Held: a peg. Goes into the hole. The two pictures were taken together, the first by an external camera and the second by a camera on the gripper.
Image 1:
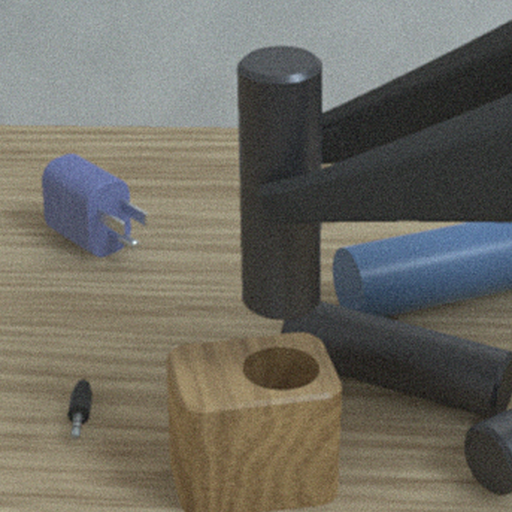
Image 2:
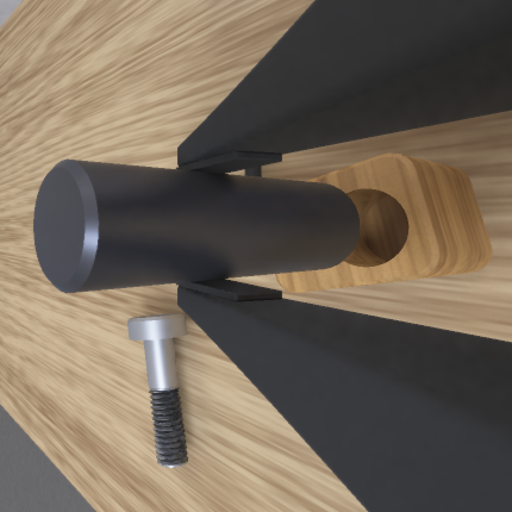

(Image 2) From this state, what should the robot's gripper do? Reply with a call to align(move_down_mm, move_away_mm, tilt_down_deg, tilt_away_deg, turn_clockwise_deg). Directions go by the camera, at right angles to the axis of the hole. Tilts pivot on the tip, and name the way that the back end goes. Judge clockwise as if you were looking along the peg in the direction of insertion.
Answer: align(0.0, -0.1, -1, -1, 0)
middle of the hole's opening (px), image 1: (280, 368)
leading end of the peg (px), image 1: (281, 301)
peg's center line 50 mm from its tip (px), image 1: (280, 169)
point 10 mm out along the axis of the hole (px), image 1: (281, 344)
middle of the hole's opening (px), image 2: (363, 227)
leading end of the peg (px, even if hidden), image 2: (317, 226)
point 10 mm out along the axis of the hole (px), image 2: (347, 227)
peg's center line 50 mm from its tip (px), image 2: (197, 226)
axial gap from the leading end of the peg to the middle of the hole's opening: 27.1 mm
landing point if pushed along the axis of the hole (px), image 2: (362, 227)
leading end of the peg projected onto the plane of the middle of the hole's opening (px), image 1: (280, 368)
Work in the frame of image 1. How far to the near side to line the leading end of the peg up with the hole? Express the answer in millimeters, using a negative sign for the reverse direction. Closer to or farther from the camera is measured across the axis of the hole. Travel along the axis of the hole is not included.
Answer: 0.0
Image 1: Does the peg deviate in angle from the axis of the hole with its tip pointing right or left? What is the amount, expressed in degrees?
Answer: right, 1 degree
